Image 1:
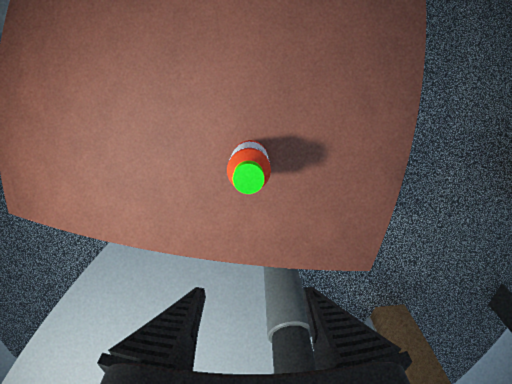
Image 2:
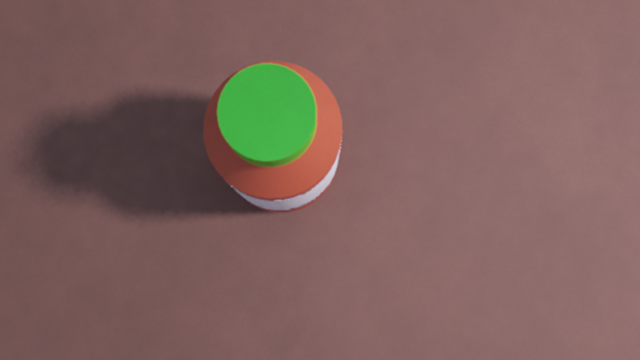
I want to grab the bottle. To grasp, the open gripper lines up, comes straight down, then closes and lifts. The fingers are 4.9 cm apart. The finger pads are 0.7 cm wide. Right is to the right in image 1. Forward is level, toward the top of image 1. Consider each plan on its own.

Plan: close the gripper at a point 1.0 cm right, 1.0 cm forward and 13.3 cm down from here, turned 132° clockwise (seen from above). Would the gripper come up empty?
Yes

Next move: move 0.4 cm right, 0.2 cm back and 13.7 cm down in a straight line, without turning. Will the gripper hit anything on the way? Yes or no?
No

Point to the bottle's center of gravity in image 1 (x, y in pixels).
(249, 164)
